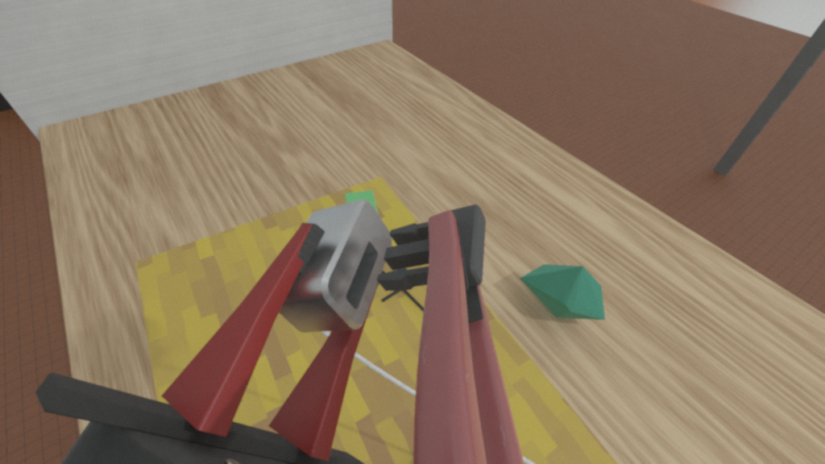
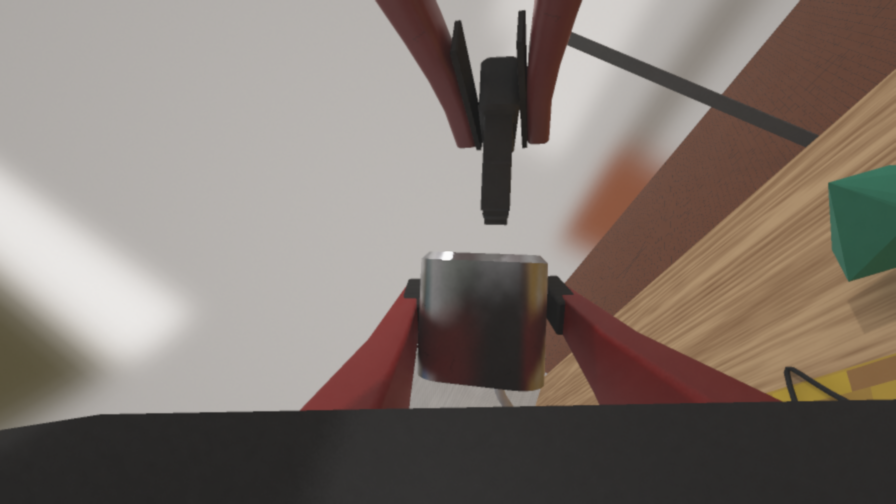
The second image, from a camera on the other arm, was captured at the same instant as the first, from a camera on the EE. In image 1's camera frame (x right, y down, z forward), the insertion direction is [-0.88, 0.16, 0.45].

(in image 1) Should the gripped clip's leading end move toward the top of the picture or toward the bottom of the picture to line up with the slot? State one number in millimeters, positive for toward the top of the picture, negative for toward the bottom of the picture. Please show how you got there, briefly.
Leading end at (388, 259), slot at (363, 273)
Gap along the axis ≈ 11.4 mm
Pushed straight in, it lands at (365, 262)
Its miss has a component of 10.6 px toward the top of the picture
Scale that way ≈ 2.39 px/mm
Offset = 10.6 / 2.39 = 4.4 mm
Answer: -4.4
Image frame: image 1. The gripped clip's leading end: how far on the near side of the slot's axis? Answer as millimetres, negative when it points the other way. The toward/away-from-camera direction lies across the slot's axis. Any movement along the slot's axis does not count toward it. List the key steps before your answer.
Image 1: leading end at (388, 259), slot at (363, 273)
Image 2: leading end at (495, 217), slot at (496, 255)
Let g be the gap along the axis, d the offset away from image 1's camera, and s the offset downward in image 1
s ≈ -4.4 mm
In image 1 it looks 11.0 mm out along the axis: 0.82 g + 0.57 d + 0.01 s = 11.0
In image 2 it looks -0.8 mm across the axis (right is positive): 0.74 d + 0.67 s = -0.8
Solving: g = 11.5 mm, d = 2.9 mm
Answer: -2.9
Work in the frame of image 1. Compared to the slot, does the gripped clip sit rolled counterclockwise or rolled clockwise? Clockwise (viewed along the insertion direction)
Counterclockwise
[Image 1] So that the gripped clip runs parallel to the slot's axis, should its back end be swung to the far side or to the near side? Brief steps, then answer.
If it were straight, the gripped clip would be seen about 59° from end-on
It's seen about 61° from end-on
Its back end leans 61 - 59 = 2° to the far side, so its leading end points to the near side
Answer: Near side
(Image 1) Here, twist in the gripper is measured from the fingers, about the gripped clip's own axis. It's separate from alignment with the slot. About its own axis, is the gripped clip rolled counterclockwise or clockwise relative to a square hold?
Counterclockwise
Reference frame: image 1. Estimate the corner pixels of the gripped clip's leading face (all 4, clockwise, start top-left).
(390, 229), (398, 241), (386, 291), (376, 280)
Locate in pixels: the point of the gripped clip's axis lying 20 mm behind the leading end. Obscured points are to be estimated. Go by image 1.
(432, 250)
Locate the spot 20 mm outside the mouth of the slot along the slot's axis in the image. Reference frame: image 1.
(404, 268)
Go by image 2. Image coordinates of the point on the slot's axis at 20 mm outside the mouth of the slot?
(499, 185)
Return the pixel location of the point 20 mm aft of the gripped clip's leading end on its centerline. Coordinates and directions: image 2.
(497, 152)
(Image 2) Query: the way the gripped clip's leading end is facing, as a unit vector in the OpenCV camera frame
[-0.05, 1.00, -0.07]
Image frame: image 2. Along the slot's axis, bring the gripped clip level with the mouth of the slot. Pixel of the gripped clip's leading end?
(494, 256)
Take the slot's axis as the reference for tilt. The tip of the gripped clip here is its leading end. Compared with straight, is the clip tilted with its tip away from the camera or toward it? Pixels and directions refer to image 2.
It's tilted with its tip toward the camera.
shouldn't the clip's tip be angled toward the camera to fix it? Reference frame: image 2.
no
